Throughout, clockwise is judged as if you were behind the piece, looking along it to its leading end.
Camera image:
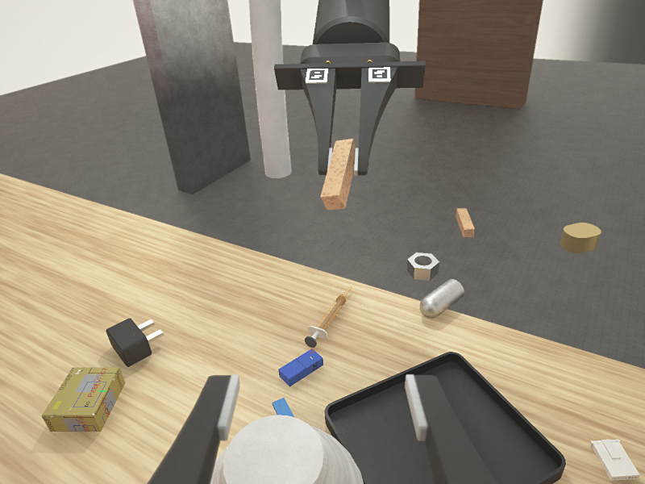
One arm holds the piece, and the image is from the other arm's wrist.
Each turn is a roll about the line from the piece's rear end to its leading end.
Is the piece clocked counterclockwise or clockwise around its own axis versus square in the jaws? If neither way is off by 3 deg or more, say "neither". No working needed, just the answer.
Clockwise

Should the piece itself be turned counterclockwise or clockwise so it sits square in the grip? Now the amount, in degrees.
Counterclockwise, 16 deg
